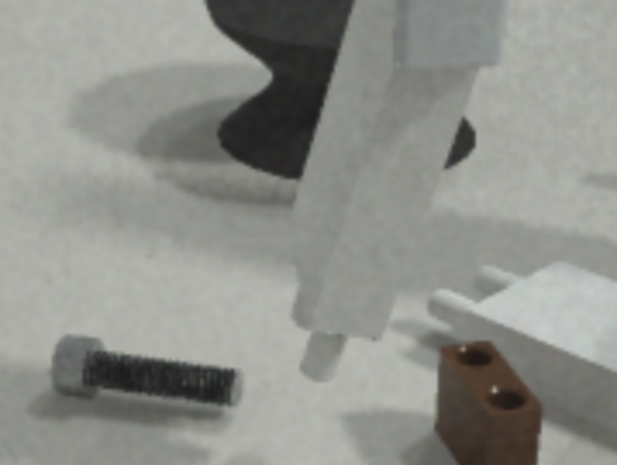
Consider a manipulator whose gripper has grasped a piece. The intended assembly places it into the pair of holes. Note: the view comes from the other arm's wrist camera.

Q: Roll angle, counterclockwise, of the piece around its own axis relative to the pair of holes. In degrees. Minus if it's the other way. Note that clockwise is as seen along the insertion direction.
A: -8
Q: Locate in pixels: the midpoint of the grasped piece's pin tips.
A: (311, 347)
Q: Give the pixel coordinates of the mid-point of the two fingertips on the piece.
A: (423, 26)
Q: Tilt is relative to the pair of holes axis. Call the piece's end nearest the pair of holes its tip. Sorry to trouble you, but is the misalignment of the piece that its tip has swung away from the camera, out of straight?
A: Yes
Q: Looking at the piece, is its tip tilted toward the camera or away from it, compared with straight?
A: away
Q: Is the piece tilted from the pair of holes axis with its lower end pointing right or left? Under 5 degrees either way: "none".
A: left
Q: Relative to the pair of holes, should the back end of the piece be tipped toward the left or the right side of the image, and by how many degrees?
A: Toward the left side, 15 degrees
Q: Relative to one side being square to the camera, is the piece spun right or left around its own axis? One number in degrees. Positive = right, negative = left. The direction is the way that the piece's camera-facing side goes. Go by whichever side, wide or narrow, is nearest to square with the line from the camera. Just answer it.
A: 18
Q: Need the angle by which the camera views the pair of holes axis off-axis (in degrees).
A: 60
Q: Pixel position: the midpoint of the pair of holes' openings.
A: (489, 376)
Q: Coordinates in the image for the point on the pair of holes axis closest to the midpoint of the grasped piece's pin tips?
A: (491, 357)
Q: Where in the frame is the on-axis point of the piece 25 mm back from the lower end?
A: (348, 234)
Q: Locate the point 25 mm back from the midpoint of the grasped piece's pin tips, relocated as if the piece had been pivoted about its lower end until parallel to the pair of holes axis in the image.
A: (311, 223)
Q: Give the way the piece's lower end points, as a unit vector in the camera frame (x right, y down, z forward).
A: [-0.28, 0.73, 0.62]
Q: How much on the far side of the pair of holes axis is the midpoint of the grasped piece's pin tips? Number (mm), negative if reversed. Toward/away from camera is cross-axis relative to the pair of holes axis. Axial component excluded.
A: 1
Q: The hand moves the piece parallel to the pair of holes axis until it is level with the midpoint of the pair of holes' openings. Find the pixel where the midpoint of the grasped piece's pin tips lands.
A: (311, 366)
